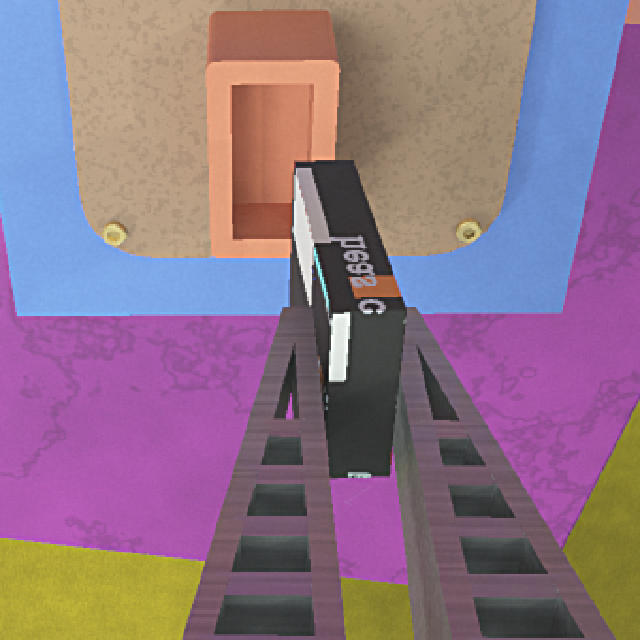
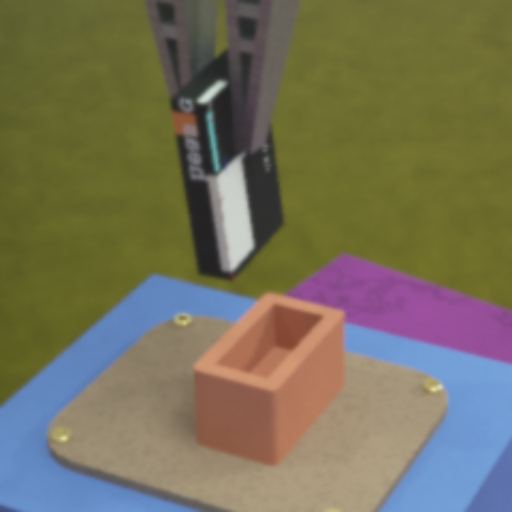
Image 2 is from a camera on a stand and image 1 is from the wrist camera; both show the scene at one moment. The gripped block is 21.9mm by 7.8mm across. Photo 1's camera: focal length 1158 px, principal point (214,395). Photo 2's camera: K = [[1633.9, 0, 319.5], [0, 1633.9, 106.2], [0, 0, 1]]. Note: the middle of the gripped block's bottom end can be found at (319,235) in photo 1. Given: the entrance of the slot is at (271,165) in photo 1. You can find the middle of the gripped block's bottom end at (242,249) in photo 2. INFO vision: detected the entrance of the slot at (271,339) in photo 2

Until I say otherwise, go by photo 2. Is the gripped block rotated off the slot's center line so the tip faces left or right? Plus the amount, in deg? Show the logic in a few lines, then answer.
Tip at (242,249)
30 mm back along its center line: (223,118)
If it were straight, that would be at (238,113)
The difference has a component of 15.8 px left
At about 5.2 px/mm, that's 15.8 / 5.2 = 3.0 mm
Its rear end leans asin(3.0 / 30) = 6° that way, so its tip points right
So: right, 6°
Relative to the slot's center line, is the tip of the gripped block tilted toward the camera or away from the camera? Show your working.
If it were straight, the gripped block would be seen about 61° from end-on
It's seen about 58° from end-on
Its rear end leans 61 - 58 = 3° toward the camera, so its tip points away from the camera
So: away
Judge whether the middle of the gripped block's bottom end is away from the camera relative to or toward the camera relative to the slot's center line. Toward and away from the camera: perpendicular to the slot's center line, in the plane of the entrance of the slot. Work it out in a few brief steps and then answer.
Photo 2: tip at (242,249), slot at (271,339)
Photo 1: tip at (319,235), slot at (271,165)
Let g be the gap along the axis, d the offset away from photo 2's camera, and s the offset to the right in photo 2
s ≈ -5.4 mm
In photo 2 it looks 18.0 mm out along the axis: 0.85 g + 0.53 d + 0.01 s = 18.0
In photo 1 it looks 9.7 mm out along the axis: 0.49 g + 0.79 d + 0.37 s = 9.7
Solving: g = 19.6 mm, d = 2.7 mm
So: away
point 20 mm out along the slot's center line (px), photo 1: (274,238)
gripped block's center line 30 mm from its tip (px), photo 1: (349,352)
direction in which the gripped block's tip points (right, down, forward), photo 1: [-0.04, -0.56, 0.83]
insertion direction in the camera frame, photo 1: [0.01, -0.65, 0.76]
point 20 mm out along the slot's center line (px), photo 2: (269,253)
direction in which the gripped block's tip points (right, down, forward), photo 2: [0.10, 0.88, 0.47]
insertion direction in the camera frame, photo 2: [0.00, 0.91, 0.41]
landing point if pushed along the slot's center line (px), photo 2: (244,332)
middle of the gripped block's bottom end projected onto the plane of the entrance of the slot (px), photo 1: (312,164)
